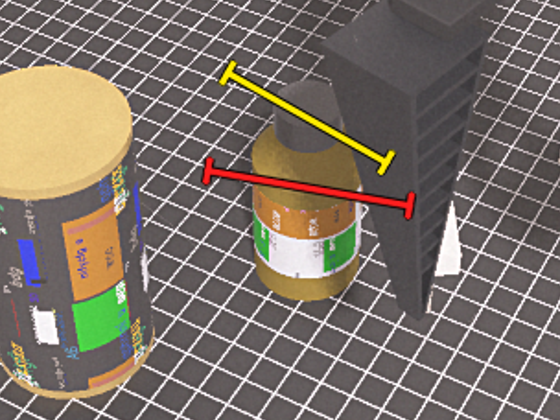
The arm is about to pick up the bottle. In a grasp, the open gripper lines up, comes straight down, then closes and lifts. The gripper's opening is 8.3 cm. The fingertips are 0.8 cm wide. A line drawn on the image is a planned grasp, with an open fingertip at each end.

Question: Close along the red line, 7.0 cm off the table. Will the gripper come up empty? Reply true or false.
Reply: true
